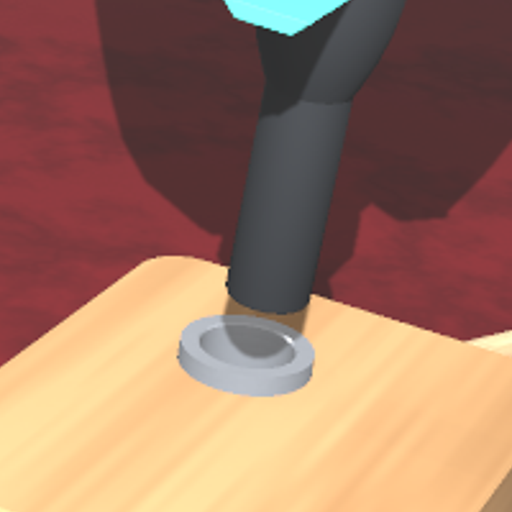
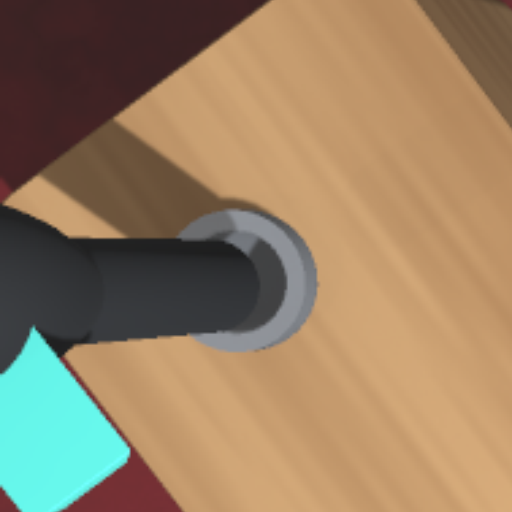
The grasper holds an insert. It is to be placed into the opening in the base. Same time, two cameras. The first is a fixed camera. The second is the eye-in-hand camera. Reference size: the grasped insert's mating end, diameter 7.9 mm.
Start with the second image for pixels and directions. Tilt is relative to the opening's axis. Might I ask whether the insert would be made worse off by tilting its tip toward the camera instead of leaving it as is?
No
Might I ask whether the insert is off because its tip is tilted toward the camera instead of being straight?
No
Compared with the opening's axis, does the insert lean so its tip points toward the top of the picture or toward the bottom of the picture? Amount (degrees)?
1.3° down
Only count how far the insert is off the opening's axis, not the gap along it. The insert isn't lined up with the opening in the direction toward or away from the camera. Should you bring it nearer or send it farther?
Farther
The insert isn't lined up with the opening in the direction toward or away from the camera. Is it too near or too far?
Too near
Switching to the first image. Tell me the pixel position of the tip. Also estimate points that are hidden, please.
(267,295)
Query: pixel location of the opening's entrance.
(247,345)
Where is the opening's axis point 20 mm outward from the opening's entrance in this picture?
(279,148)
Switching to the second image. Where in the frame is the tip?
(214,286)
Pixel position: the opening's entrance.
(234,281)
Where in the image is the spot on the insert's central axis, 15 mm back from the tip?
(100,290)
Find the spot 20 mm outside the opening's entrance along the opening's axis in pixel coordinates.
(78,293)
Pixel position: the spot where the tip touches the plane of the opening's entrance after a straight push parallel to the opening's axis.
(257,282)
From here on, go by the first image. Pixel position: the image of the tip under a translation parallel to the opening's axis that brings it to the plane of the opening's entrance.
(257,355)
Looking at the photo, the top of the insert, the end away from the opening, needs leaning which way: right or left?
left
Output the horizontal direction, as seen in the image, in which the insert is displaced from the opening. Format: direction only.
right
